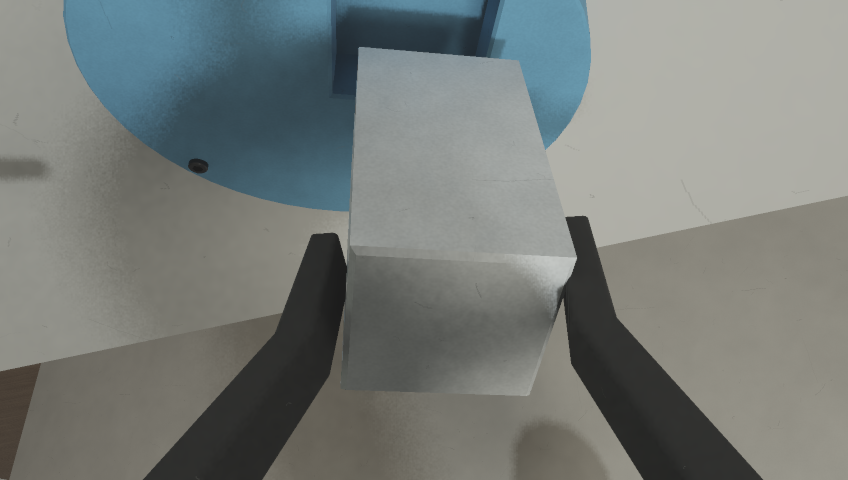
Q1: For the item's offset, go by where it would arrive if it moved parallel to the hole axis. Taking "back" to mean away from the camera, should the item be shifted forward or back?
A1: forward
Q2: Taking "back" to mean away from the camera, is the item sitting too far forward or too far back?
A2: too far back
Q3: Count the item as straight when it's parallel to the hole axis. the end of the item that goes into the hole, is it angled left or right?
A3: left
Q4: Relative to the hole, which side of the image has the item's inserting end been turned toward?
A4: Left
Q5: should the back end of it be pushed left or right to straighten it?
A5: left
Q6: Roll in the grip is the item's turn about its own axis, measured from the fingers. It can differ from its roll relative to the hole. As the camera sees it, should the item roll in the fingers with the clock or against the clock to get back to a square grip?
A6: against the clock
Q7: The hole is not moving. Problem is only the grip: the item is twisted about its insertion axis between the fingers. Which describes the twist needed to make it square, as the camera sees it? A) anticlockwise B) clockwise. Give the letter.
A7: A
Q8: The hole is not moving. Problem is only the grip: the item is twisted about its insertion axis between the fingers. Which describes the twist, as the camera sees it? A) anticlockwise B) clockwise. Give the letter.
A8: B
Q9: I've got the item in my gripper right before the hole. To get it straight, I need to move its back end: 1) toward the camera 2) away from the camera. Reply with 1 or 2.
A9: 2
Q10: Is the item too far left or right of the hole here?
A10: right
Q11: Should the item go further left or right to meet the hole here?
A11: left
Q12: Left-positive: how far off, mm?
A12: -6 mm
